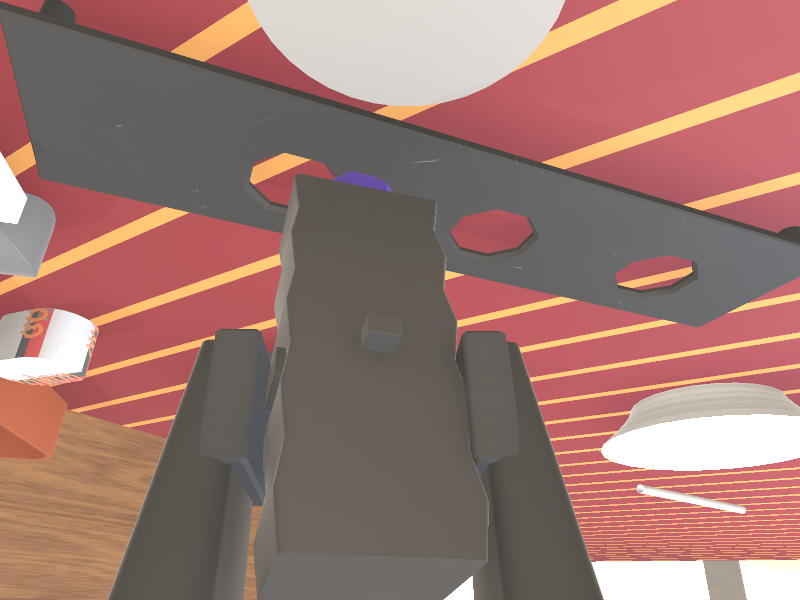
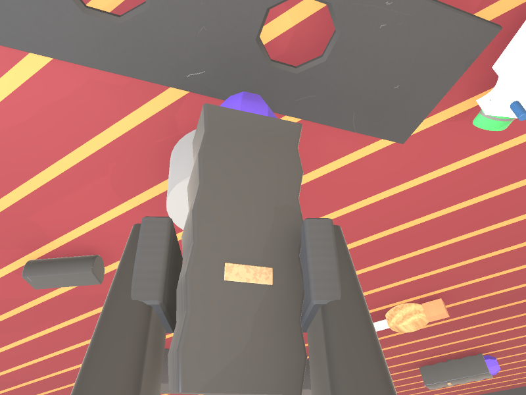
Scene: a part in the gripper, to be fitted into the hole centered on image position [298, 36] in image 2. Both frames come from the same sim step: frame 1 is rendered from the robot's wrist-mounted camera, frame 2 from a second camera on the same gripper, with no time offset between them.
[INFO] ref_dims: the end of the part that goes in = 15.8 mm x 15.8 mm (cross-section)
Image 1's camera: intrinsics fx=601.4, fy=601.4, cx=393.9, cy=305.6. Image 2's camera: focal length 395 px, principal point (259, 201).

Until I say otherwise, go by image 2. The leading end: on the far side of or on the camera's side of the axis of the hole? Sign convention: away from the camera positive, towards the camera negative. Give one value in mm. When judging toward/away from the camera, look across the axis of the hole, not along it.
9.6

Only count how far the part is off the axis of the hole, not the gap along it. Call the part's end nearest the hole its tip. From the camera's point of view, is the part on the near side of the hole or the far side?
The far side.

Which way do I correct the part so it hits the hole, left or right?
right

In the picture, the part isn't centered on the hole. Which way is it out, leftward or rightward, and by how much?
Leftward, 15.5 mm

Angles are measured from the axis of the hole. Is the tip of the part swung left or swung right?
It's swung right.

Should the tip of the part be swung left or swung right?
It should be swung left.

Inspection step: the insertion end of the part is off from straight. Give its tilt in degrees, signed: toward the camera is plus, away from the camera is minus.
13°

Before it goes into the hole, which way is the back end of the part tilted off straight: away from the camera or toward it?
The back end is tilted 13° away from the camera.
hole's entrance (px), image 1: (294, 188)
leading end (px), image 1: (354, 194)
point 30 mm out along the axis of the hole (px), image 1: (275, 319)
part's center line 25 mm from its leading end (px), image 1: (358, 298)
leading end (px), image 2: (246, 105)
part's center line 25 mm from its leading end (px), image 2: (242, 193)
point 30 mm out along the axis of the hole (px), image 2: (318, 114)
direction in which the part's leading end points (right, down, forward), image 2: [0.03, -0.91, 0.42]
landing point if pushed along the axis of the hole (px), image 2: (244, 80)
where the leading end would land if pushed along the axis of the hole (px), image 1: (358, 149)

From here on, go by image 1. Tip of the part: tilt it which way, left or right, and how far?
3° to the right

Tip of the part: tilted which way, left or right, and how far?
3° to the left

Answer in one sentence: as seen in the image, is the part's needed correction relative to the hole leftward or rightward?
Its needed correction is leftward.
